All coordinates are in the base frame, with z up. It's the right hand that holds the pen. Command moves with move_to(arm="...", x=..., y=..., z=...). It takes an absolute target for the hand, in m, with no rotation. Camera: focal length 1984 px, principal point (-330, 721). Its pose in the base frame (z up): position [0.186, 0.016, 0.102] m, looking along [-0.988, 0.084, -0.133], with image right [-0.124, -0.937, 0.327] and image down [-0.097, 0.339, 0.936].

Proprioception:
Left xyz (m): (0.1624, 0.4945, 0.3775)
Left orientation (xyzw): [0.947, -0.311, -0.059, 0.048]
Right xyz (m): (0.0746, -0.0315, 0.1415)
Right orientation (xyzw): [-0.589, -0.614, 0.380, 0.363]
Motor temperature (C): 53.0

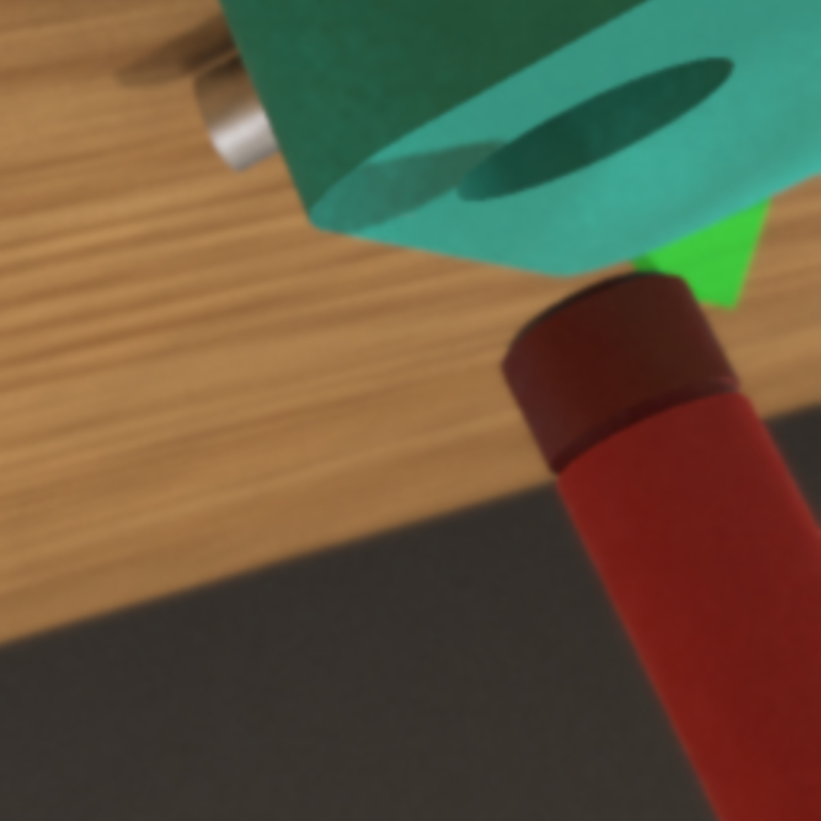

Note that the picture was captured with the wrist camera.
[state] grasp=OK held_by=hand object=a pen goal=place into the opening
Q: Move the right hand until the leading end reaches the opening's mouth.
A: move_to(arm="right", x=0.0744, y=-0.0360, z=0.1315)
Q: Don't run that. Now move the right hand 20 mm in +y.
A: move_to(arm="right", x=0.0746, y=-0.0115, z=0.1415)
